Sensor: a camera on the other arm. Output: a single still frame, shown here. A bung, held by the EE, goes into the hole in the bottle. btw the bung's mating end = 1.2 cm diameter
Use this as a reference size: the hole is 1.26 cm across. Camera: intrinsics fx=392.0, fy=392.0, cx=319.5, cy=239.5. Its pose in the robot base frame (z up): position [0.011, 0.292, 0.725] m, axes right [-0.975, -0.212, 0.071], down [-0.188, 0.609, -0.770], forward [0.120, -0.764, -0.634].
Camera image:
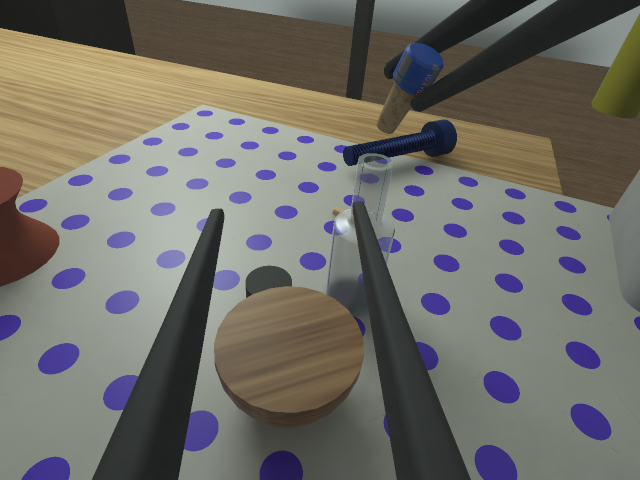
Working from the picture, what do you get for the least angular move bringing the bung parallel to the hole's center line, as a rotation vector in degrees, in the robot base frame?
[13, 17, 0]

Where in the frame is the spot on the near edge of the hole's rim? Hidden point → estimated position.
(374, 167)

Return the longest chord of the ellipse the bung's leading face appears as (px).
20 px

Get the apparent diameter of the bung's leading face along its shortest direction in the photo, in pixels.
12 px

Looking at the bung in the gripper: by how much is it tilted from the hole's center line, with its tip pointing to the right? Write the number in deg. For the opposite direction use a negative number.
-17

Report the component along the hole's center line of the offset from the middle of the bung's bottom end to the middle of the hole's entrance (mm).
21.2 mm

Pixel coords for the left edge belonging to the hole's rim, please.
(363, 159)

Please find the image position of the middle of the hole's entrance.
(375, 161)

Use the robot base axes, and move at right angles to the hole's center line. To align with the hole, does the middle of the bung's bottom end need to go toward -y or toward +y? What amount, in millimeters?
-y, 4.9 mm

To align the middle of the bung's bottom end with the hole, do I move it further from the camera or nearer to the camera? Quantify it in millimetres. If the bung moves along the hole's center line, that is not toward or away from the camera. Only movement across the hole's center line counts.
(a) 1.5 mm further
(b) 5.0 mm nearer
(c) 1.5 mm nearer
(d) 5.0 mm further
d

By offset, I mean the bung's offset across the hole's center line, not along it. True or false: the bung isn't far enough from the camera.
True

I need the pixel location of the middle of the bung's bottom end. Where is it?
(385, 126)

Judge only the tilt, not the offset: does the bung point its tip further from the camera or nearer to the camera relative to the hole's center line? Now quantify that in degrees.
further, 13 degrees

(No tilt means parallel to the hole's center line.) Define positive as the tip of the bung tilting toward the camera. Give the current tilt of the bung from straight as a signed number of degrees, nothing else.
-13

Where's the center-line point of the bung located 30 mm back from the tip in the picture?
(416, 71)

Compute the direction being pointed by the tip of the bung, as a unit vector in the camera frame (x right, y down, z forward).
[-0.30, 0.53, 0.79]

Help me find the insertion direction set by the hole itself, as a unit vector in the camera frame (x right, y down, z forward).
[-0.07, 0.77, 0.63]

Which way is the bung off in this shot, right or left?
It's off to the right.

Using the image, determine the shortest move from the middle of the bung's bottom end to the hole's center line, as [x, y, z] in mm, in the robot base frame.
[1.7, -4.9, 0.0]

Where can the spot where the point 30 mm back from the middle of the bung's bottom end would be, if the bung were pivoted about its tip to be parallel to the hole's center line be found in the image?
(397, 59)

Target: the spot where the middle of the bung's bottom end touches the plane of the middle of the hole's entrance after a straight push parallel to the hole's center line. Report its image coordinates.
(378, 166)

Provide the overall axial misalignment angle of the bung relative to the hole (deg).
21 degrees
